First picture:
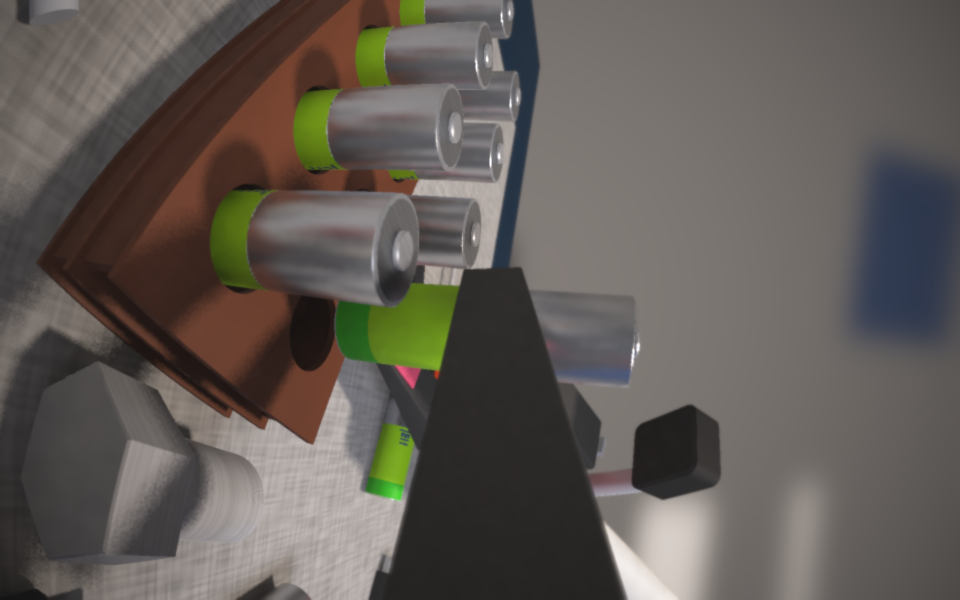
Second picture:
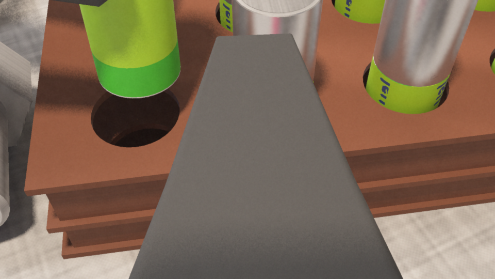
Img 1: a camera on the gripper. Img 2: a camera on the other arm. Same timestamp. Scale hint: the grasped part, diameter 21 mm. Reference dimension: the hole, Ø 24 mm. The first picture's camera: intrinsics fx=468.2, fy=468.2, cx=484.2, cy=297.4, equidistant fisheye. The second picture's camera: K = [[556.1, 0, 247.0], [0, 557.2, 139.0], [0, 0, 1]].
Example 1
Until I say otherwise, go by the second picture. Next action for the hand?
Tilt the grasped part's back end 3.5° nearer to the camera, pivoting on its leading end. Move the grasped part 3.6 mm to the left and 2.1 mm nearer to the camera. Then slide it straight in.
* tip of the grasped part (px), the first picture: [354, 319]
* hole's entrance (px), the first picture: [314, 328]
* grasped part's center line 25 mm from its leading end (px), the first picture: [443, 327]
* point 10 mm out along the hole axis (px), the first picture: [345, 334]
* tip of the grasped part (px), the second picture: [139, 71]
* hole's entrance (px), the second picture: [135, 112]
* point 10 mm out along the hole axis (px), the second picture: [129, 86]
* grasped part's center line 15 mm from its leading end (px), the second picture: [130, 22]
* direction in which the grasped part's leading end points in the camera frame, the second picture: [0.00, 0.68, 0.73]
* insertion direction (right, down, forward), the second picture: [0.01, 0.63, 0.78]
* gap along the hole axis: 12.5 mm
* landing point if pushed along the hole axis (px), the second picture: [147, 104]
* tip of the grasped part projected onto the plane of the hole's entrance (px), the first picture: [315, 313]

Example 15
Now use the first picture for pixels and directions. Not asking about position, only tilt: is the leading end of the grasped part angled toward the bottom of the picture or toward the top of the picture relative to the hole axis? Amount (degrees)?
2.7° down

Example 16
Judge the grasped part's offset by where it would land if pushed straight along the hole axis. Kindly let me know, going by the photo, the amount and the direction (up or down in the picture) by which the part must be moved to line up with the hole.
Down, 4.0 mm
